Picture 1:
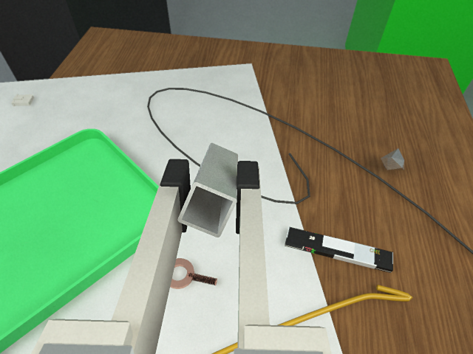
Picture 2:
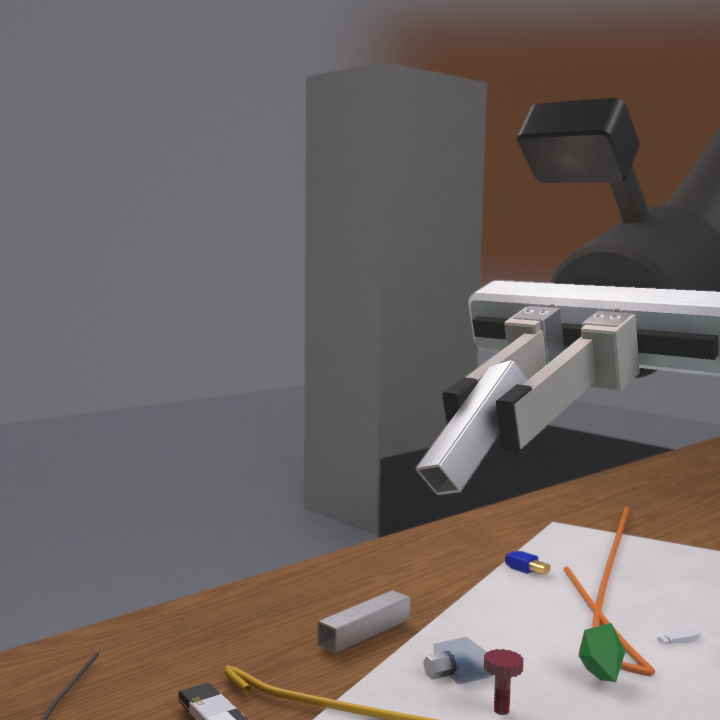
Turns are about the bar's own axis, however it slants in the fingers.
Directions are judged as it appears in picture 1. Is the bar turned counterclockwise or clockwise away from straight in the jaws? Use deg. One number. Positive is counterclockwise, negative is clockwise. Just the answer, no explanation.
-23
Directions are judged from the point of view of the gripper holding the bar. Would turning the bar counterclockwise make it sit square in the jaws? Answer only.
yes
